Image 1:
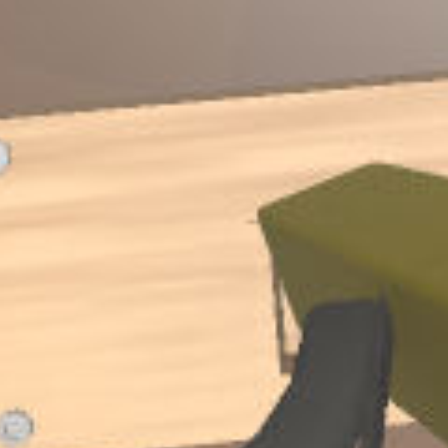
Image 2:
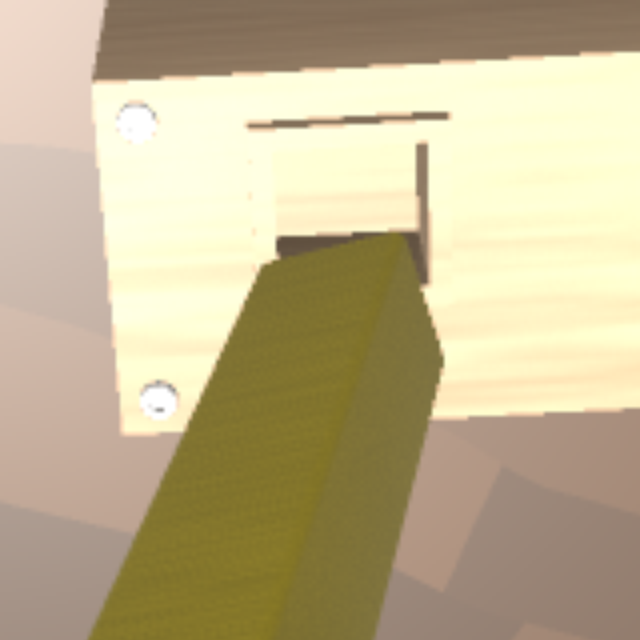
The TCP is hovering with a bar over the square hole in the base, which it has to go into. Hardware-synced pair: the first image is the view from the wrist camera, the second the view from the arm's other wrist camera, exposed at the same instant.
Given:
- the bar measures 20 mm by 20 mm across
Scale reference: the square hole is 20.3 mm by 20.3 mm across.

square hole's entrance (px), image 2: (352, 219)
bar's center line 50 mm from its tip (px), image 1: (419, 283)
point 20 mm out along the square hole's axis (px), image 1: (339, 322)
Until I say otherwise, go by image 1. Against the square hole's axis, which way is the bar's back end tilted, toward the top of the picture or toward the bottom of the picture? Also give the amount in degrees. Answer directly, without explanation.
up, 2°
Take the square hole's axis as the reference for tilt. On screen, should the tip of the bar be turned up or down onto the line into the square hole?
up
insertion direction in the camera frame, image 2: [0.01, -0.43, 0.90]
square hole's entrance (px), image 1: (342, 302)
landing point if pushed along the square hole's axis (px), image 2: (347, 284)
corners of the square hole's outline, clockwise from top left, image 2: (271, 151), (427, 142), (430, 285), (279, 293)
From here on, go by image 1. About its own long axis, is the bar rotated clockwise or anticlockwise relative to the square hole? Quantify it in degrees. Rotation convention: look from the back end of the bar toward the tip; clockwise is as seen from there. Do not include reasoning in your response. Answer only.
anticlockwise, 16°
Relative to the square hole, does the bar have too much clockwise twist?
No.
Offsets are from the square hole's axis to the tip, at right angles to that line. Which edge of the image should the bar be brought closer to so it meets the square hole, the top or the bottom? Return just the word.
bottom
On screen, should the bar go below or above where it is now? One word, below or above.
below
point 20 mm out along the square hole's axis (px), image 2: (361, 279)
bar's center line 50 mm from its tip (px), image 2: (283, 510)
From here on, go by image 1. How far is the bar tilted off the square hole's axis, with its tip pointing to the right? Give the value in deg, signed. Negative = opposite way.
-12
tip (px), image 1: (341, 247)
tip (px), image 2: (352, 316)
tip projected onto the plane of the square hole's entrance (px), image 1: (343, 239)
